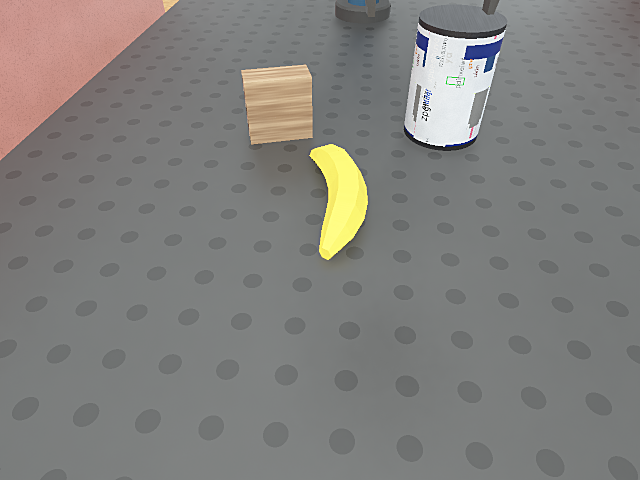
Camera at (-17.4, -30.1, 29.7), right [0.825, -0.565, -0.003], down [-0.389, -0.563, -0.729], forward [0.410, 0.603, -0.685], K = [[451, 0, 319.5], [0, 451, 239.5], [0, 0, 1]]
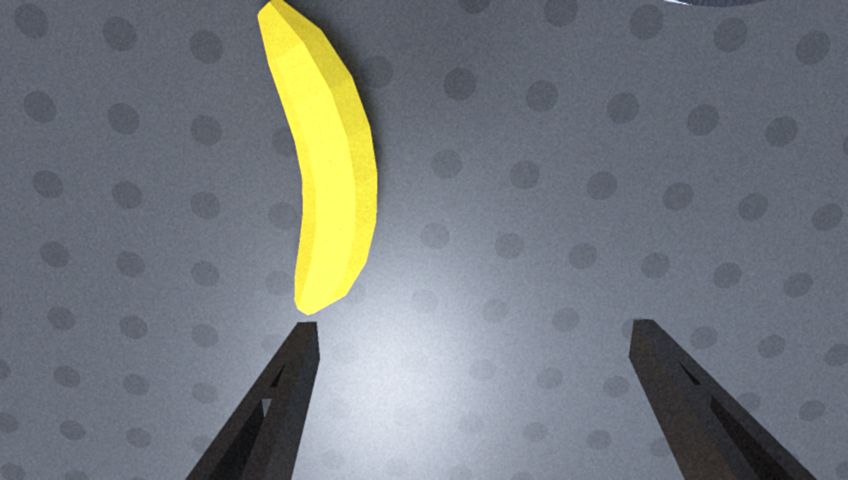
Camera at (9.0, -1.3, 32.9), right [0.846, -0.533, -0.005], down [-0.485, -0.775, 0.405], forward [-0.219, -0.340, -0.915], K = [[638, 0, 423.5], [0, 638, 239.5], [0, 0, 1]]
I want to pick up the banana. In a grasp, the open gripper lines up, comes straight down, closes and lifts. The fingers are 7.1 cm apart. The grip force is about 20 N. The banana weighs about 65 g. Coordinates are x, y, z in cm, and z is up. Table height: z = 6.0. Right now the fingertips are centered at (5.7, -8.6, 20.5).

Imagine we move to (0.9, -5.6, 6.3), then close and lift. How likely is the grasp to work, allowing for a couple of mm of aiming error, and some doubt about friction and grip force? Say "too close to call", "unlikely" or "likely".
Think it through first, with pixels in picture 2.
Open fingertips: (238, 160) and (403, 158)
Their height above the table: 0.3 cm
Way in: clear.
The fingers overlap it by 2.4 cm from their tips.
Width at the pads: 3.2 cm
Once gripped, the pads press on it head-on.
Weight: about 65 g
Center of mass: (327, 175), 0.5 cm horizontally from the middle of where it's gripped
The pads can hold that.
Answer: likely
